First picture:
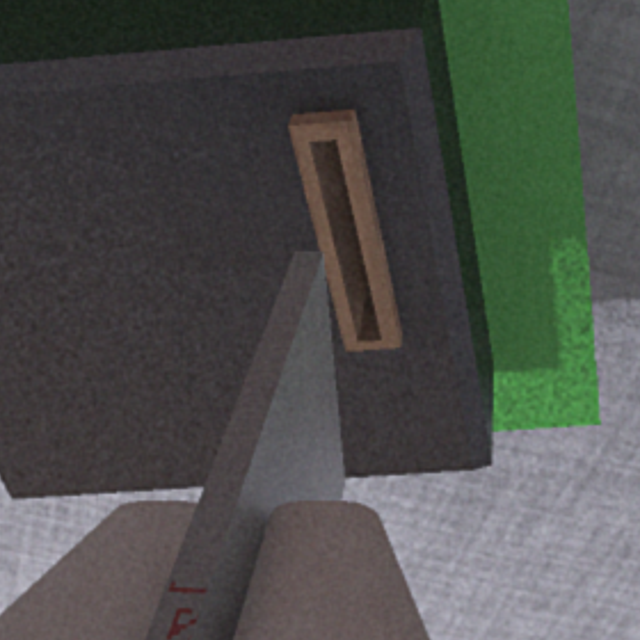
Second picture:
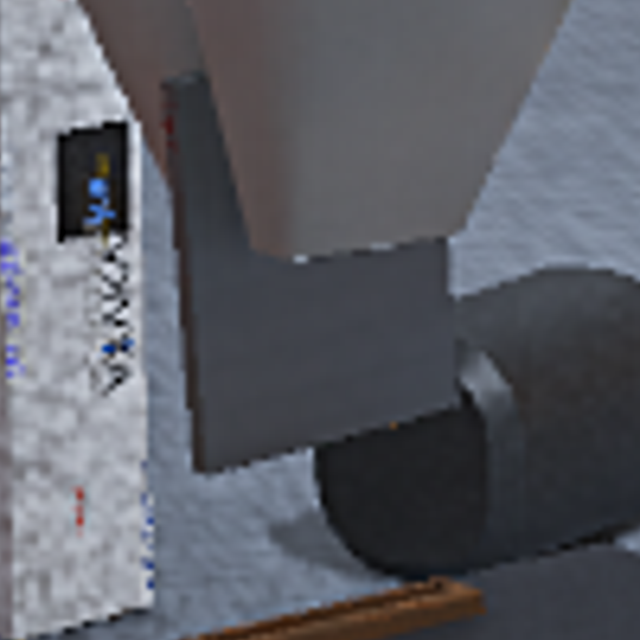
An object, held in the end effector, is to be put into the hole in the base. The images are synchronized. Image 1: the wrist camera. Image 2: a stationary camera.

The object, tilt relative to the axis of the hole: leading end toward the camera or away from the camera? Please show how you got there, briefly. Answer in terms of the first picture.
If it were straight, the object would be seen about 50° from end-on
It's seen about 46° from end-on
Its tail end leans 50 - 46 = 4° toward the camera, so its leading end points away from the camera
Final answer: away
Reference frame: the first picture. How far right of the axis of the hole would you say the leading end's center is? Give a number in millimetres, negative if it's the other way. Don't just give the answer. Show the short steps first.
Leading end at (322,373), hole at (347,247)
Gap along the axis ≈ 14.3 mm
Pushed straight in, it lands at (347,248)
Its miss has a component of 0.1 px right
Scale that way ≈ 10.96 px/mm
Offset = 0.1 / 10.96 = 0.0 mm
Final answer: 0.0
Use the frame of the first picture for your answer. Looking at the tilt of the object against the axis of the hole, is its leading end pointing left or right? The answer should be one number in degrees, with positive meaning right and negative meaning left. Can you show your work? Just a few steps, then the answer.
Leading end at (322,373)
10 mm back along its center line: (291,479)
If it were straight, that would be at (299,488)
The difference has a component of 9.3 px left
At about 14.42 px/mm, that's 9.3 / 14.42 = 0.6 mm
Its tail end leans asin(0.6 / 10) = 3° that way, so its leading end points right
Final answer: 3
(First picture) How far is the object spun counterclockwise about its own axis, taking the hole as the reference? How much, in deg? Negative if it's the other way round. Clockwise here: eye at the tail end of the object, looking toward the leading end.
-6
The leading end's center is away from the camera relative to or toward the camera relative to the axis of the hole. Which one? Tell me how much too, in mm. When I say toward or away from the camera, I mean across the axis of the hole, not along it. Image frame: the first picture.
0.0 mm
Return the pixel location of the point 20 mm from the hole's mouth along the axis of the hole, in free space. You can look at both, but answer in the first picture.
(309,434)
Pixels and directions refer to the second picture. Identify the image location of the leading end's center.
(327,439)
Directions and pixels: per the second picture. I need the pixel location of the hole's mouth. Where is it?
(330,613)
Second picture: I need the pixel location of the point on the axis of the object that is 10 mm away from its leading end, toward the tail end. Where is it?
(319,319)
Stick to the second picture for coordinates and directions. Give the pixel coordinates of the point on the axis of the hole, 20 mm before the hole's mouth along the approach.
(325,369)
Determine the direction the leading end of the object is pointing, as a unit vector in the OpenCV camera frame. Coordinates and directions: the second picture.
[0.04, 0.95, 0.30]
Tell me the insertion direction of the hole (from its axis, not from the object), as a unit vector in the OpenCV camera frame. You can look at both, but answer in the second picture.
[0.00, 0.98, 0.21]
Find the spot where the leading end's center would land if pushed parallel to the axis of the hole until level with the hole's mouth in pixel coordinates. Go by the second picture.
(331,613)
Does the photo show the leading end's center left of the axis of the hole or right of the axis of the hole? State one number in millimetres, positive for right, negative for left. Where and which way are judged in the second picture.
0.0
